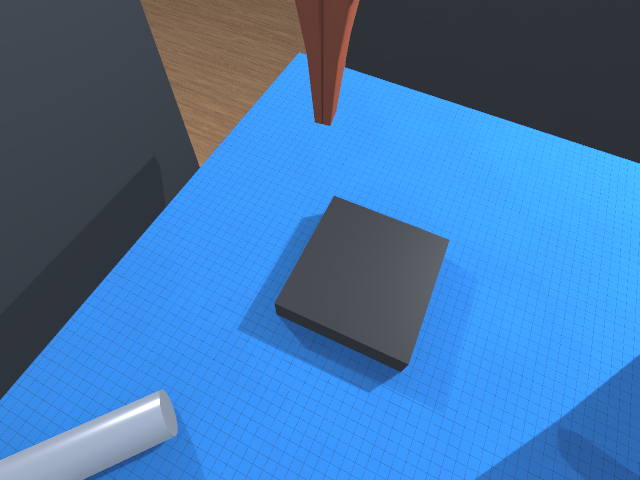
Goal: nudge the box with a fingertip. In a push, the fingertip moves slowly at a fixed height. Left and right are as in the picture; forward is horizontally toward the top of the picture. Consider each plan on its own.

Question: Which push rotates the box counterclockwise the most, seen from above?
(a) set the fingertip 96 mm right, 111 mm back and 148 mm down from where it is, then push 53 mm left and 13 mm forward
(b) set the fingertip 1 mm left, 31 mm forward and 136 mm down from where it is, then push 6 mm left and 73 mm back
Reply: (b)

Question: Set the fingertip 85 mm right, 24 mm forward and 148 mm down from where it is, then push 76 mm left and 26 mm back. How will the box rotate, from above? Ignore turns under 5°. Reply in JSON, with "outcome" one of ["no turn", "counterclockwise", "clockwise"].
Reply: {"outcome": "counterclockwise"}

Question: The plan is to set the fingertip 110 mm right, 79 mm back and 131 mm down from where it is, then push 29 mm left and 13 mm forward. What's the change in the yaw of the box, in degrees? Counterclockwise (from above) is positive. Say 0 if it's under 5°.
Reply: 0

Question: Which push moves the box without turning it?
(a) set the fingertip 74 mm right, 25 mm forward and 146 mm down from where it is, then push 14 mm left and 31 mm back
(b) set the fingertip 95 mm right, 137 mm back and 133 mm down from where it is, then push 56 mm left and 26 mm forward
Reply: (a)

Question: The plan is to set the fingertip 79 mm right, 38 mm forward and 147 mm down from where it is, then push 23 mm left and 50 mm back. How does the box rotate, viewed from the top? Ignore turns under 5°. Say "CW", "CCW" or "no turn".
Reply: no turn

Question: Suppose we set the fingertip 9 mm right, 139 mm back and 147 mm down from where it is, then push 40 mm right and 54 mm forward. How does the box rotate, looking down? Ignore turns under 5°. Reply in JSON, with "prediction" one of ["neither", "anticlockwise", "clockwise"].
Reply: {"prediction": "anticlockwise"}

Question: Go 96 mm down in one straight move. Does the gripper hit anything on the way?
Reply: No

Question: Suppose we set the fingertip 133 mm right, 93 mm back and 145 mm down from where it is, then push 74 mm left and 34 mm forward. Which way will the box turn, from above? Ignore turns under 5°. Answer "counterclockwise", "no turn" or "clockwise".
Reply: no turn

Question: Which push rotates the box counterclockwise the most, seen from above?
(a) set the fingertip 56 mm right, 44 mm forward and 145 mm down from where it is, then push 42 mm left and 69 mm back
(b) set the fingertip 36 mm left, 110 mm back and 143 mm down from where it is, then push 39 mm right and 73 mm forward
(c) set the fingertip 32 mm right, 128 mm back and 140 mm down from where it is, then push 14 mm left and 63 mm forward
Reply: (a)
